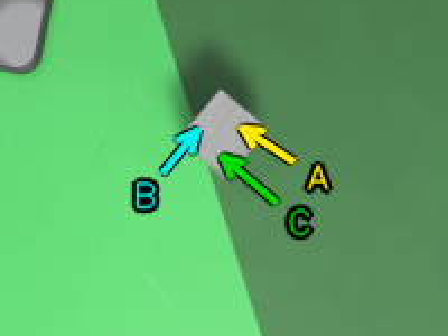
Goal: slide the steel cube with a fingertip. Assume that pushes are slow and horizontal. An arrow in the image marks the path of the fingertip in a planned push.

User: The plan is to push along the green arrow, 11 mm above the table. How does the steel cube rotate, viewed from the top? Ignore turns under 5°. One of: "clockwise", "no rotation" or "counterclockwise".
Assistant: clockwise
